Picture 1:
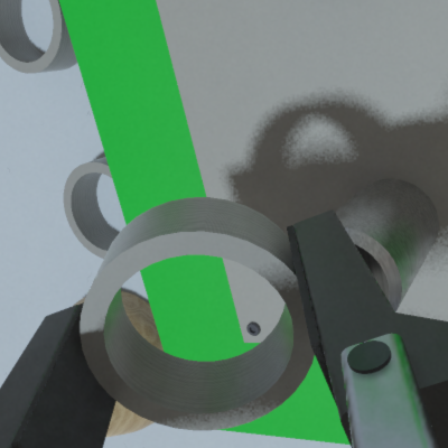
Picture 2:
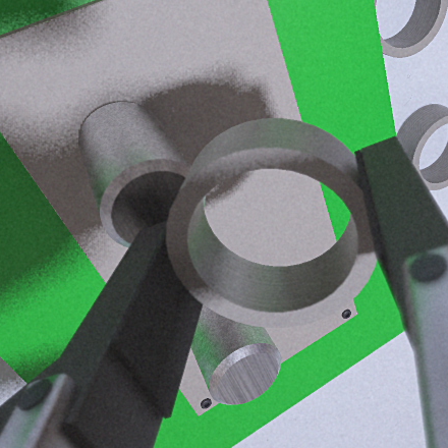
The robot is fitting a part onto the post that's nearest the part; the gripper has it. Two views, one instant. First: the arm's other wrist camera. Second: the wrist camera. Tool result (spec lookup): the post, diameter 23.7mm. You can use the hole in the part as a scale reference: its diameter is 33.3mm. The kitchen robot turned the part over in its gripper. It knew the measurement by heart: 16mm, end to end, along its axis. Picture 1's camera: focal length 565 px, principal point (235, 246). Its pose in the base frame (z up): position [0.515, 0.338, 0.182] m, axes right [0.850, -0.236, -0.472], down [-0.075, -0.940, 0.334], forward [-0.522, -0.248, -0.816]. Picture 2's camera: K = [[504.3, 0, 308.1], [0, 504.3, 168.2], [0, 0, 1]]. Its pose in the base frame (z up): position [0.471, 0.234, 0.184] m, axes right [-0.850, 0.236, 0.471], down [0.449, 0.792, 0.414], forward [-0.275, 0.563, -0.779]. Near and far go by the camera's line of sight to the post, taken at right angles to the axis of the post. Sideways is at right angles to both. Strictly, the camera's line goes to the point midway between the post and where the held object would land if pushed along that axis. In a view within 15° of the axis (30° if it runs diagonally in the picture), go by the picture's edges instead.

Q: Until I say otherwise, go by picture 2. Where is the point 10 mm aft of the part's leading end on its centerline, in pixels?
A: (274, 229)
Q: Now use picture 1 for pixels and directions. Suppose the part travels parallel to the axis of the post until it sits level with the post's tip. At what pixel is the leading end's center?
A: (234, 269)
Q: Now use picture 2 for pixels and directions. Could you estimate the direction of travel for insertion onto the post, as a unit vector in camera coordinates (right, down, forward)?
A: [-0.47, -0.41, 0.78]
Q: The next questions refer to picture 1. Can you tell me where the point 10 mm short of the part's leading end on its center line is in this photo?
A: (200, 320)
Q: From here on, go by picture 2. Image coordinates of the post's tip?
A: (157, 210)
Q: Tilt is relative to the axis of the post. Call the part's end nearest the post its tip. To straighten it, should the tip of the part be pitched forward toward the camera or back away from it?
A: The tip should be pitched forward toward the camera.
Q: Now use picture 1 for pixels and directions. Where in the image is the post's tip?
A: (339, 286)
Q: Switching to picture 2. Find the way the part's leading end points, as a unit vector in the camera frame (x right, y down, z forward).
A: [0.00, -0.42, 0.91]
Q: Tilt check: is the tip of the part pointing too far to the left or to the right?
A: right
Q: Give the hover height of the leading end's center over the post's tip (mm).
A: 13
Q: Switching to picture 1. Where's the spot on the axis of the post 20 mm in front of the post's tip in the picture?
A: (302, 331)
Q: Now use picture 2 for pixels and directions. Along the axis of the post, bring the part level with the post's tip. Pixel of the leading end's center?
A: (254, 180)
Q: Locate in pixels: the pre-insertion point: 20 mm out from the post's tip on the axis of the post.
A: (181, 259)
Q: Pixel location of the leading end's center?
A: (277, 205)
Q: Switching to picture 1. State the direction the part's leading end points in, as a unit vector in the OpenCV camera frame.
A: [0.00, -0.42, 0.91]
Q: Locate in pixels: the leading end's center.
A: (203, 293)
